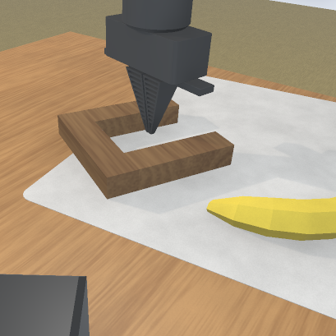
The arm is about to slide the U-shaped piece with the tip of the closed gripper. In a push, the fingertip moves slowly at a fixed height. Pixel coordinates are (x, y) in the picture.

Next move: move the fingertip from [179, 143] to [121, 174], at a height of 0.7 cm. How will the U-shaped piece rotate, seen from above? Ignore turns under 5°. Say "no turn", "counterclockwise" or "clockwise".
clockwise
